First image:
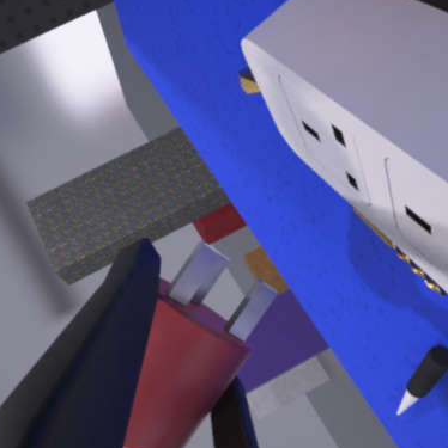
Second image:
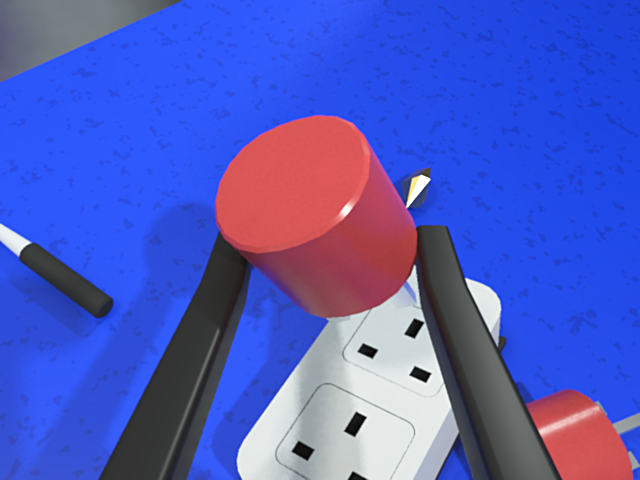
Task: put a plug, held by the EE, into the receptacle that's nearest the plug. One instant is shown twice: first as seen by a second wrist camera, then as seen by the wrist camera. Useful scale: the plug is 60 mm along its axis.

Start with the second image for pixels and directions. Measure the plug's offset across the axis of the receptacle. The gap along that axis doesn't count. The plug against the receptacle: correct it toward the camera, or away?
away
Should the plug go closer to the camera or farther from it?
Farther
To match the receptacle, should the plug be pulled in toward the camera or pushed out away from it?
Pushed out
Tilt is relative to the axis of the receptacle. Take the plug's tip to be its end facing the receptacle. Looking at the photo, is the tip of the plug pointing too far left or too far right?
It's pointing too far right.
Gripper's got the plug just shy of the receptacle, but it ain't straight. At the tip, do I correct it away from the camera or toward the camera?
Toward
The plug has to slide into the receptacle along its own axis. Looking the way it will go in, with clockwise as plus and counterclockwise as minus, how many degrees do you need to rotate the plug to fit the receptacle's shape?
+31.7°
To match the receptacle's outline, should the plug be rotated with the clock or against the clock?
with
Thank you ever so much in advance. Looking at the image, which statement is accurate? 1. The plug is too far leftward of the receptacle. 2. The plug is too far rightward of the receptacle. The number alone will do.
1
